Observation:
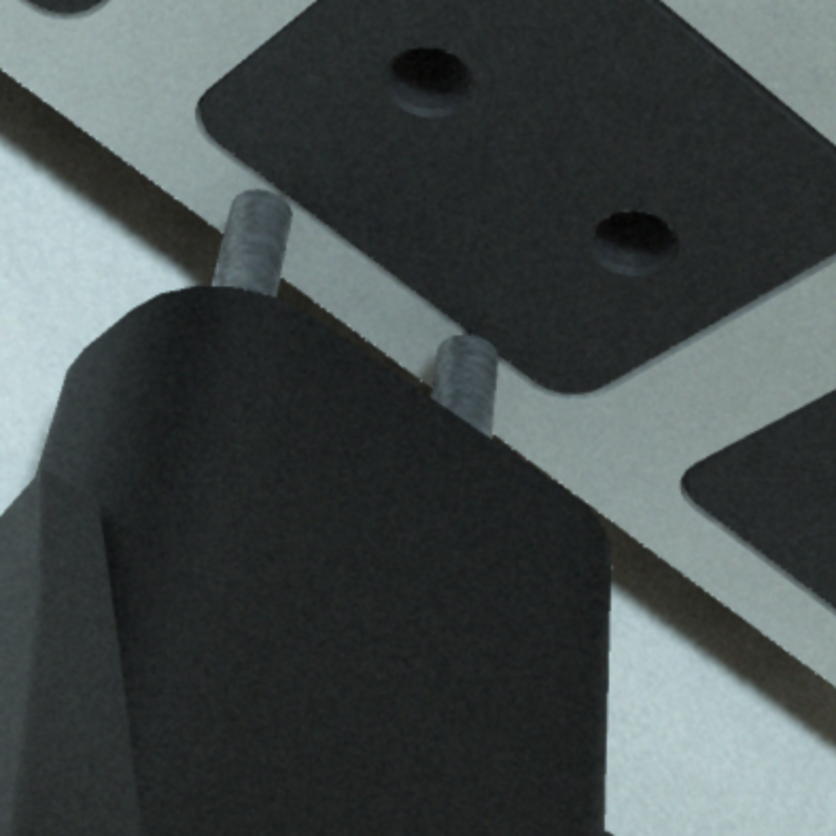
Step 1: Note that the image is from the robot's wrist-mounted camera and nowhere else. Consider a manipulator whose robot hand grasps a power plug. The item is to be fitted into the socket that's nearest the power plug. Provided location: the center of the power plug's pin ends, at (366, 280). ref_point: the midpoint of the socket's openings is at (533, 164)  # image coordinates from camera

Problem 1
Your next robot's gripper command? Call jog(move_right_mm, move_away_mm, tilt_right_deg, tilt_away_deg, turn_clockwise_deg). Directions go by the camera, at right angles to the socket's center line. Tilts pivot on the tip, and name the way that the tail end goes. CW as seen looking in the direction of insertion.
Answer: jog(10.2, -11.7, 0, 0, 2)
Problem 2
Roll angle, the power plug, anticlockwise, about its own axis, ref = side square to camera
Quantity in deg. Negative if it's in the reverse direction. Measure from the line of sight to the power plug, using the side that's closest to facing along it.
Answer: -34
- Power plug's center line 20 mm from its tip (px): (331, 500)
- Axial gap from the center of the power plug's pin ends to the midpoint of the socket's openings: 1.2 mm
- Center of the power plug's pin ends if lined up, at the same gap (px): (532, 176)
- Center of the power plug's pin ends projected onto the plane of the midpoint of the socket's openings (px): (368, 268)
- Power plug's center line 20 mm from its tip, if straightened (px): (331, 500)
